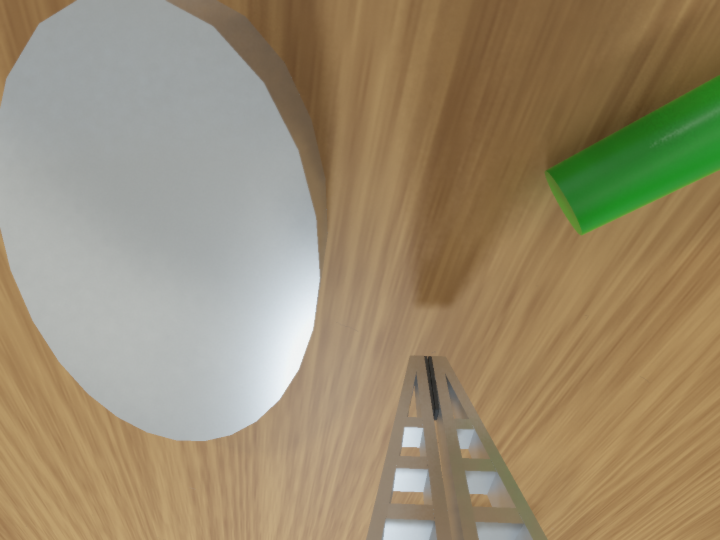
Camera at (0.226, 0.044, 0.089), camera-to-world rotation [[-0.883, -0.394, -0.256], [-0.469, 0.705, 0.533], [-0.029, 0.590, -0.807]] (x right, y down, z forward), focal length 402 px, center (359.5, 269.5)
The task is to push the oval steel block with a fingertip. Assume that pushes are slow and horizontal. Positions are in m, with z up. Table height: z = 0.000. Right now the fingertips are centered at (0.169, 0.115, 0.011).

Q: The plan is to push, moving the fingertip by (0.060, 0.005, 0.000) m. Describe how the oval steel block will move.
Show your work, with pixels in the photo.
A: The push goes from (426, 361) to (219, 295).
In the photo, it goes mostly left.
The center of mass is at (183, 276). Projected to the push's height, it's at (181, 280).
The push's line passes through the center of mass.
Pushing left, through the center of mass, slides it with almost no turn.
Answer: It slides along with almost no turn.
